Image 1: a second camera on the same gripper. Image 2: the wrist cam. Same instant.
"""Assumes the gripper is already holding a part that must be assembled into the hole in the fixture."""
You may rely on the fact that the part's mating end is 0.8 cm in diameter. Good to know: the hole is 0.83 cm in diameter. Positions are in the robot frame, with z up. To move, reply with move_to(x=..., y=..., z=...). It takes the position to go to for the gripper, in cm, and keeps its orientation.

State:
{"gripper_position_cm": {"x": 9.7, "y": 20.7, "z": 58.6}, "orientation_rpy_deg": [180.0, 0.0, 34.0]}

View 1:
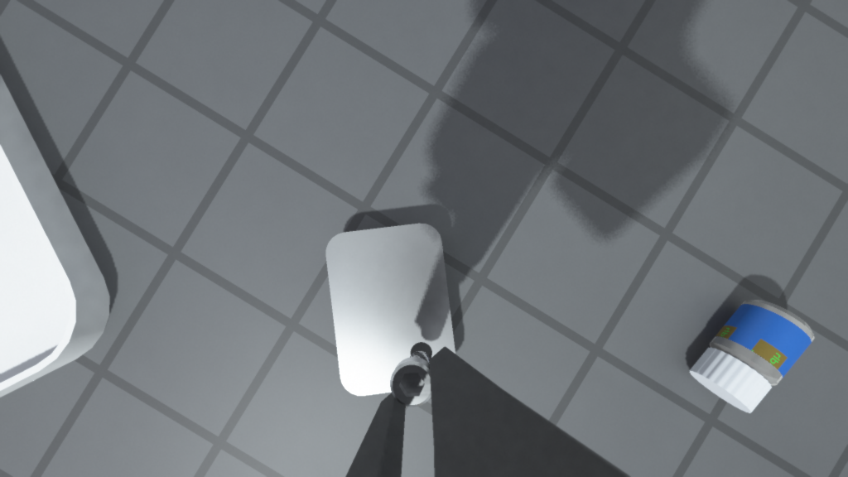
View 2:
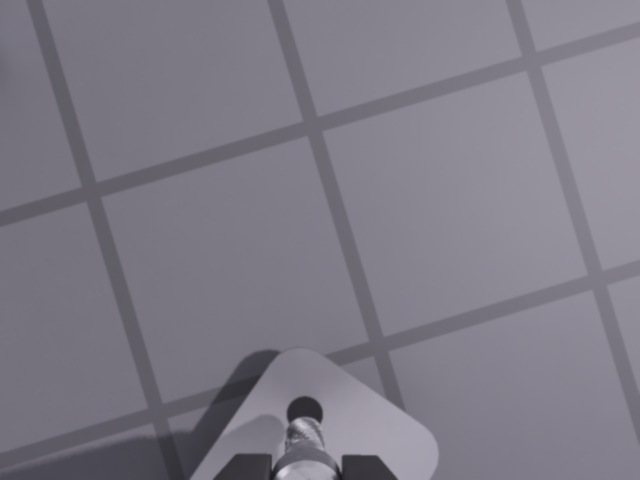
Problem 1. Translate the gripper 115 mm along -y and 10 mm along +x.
move_to(x=10.7, y=9.2, z=58.6)
